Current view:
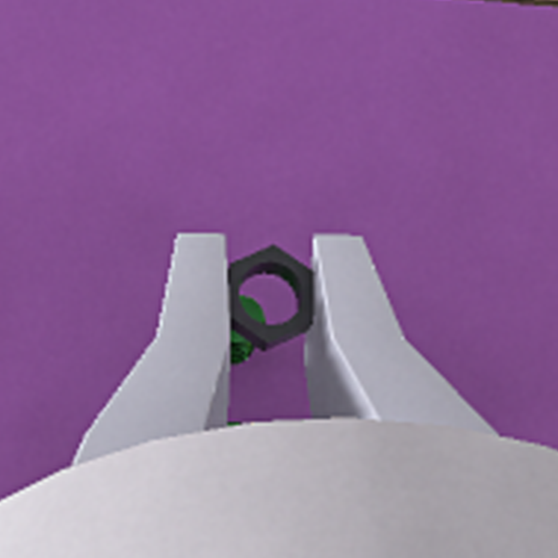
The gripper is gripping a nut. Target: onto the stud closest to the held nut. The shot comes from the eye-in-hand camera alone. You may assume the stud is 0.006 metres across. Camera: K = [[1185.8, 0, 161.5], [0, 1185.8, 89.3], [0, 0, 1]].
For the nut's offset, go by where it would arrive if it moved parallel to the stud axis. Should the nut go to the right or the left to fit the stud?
It should go to the left.
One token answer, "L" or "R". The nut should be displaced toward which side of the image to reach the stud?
L
